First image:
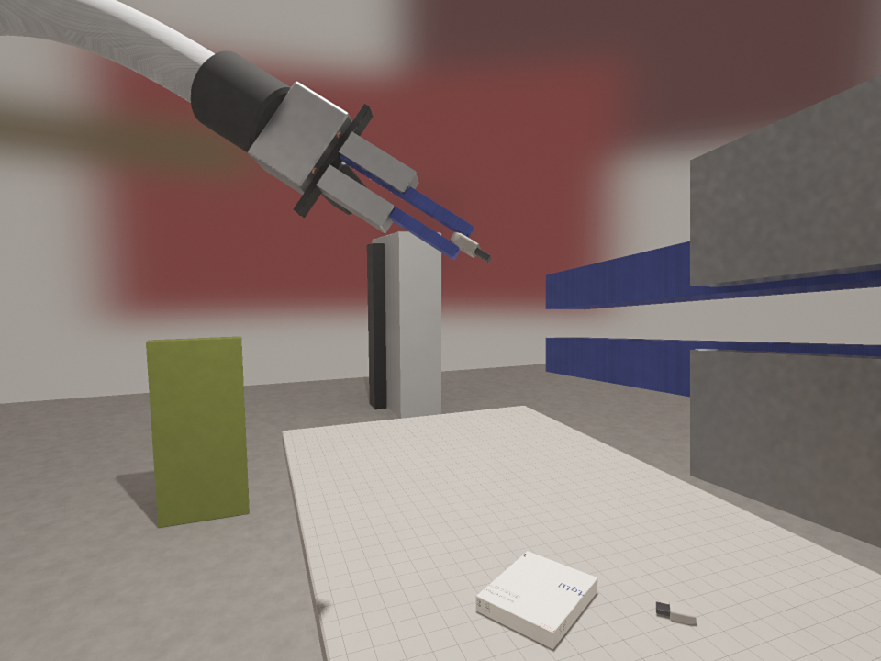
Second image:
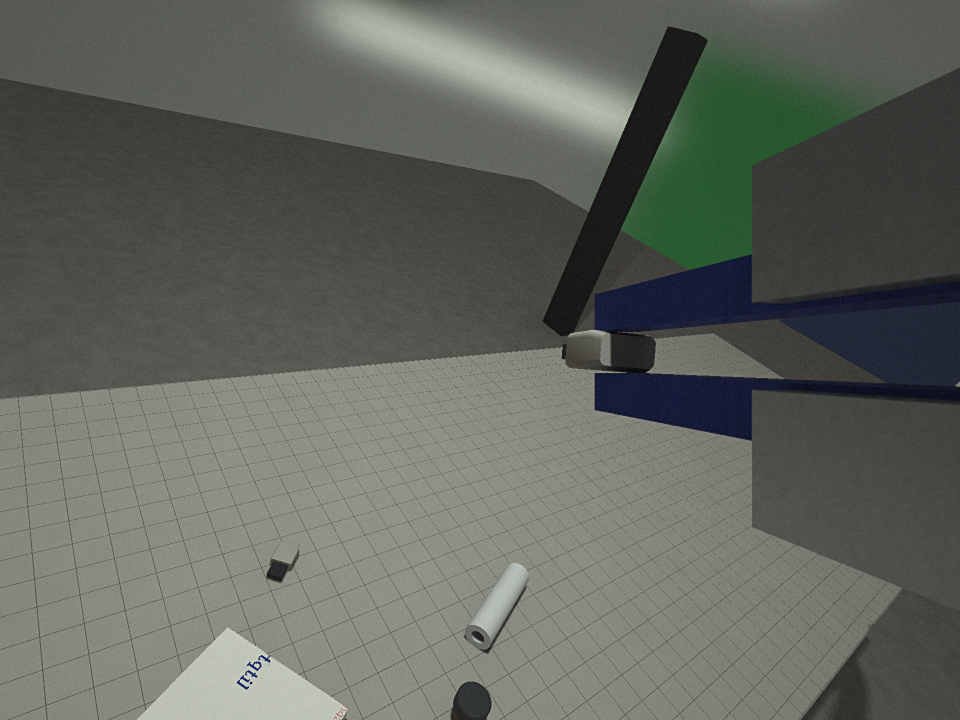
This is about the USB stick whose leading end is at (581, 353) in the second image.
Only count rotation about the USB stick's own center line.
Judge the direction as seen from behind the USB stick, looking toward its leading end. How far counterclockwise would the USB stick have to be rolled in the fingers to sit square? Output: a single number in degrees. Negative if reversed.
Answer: +5
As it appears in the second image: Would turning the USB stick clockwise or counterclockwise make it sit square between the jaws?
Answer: counterclockwise
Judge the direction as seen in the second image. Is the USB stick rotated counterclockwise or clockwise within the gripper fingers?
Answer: clockwise
